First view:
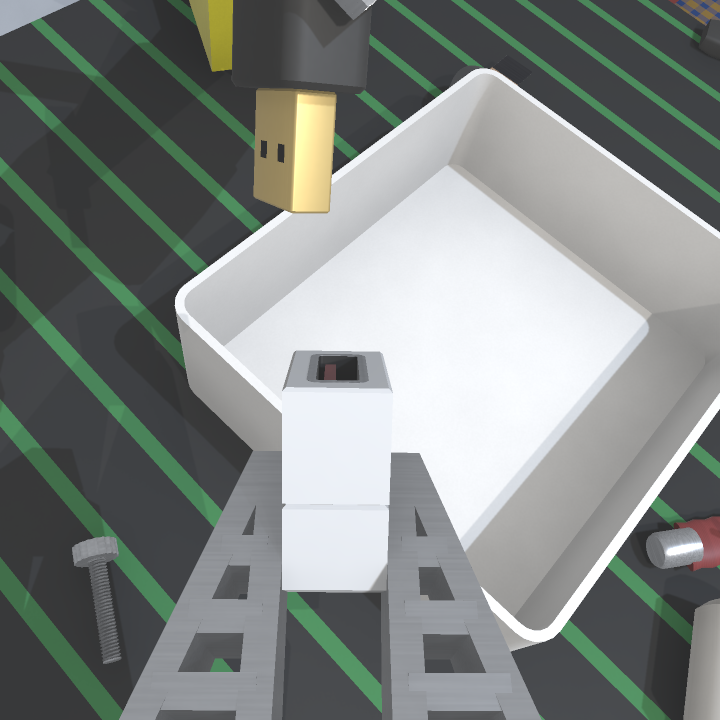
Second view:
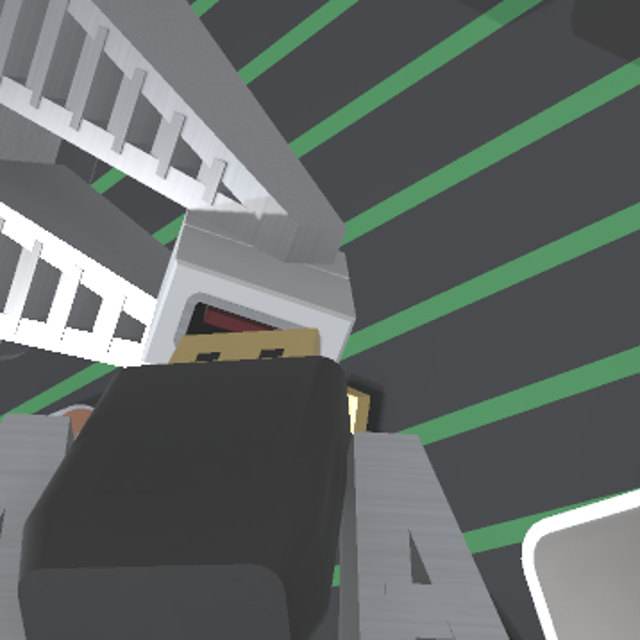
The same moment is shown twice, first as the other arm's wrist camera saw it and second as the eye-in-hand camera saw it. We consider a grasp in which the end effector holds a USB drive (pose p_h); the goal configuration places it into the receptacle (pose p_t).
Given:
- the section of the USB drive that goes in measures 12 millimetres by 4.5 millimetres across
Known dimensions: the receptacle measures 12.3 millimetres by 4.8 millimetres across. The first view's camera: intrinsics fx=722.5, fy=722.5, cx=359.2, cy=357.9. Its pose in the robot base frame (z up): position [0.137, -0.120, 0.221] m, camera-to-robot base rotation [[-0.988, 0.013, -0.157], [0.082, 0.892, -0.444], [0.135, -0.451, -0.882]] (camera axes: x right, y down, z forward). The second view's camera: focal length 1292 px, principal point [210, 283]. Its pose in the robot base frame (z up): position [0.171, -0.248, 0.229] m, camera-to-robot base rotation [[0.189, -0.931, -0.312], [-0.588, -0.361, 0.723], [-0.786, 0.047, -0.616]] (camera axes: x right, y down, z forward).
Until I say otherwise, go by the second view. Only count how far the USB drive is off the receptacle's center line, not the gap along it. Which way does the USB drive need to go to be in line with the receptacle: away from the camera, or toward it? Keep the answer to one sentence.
It needs to go away from the camera.
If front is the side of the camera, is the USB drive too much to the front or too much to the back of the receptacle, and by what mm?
Too much to the front, 5.7 mm.
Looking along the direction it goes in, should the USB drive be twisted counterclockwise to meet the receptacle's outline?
No.
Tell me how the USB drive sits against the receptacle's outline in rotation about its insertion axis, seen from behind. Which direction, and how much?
Counterclockwise, 25 degrees
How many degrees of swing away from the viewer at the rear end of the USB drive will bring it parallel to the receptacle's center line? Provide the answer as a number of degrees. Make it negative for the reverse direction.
-1
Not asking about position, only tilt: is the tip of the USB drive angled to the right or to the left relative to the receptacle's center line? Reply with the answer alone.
Right
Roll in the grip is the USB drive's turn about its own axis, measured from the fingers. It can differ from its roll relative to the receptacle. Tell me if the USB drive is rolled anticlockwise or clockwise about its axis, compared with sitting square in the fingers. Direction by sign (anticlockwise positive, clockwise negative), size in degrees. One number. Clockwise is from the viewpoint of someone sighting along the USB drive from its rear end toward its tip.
10
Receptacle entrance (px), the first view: [337, 367]
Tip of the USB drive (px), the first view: [289, 205]
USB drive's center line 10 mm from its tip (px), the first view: [293, 110]
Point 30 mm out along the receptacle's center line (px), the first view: [342, 99]
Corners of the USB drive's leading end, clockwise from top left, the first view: [252, 197], [288, 198], [330, 213], [290, 213]
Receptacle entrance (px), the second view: [247, 341]
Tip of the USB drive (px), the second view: [252, 355]
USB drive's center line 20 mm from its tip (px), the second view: [214, 457]
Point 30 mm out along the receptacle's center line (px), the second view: [239, 473]
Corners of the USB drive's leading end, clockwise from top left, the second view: [181, 334], [318, 326], [323, 375], [187, 382]
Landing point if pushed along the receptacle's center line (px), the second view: [255, 288]
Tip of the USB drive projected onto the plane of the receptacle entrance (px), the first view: [289, 368]
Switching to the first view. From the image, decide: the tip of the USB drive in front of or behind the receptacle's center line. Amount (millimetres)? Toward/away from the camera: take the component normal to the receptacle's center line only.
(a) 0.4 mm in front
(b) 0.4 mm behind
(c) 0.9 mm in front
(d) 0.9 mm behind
c
